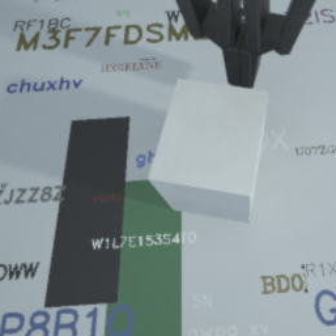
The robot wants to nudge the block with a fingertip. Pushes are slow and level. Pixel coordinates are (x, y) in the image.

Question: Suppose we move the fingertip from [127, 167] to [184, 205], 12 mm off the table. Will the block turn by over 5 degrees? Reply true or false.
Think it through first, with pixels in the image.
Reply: In the image, it goes mostly right.
The center of mass is at [216, 156]. Projected to the push's height, it's at [218, 167].
The push's line passes below the center of mass.
Pushing right, below the center of mass, turns it counterclockwise.
Answer: true
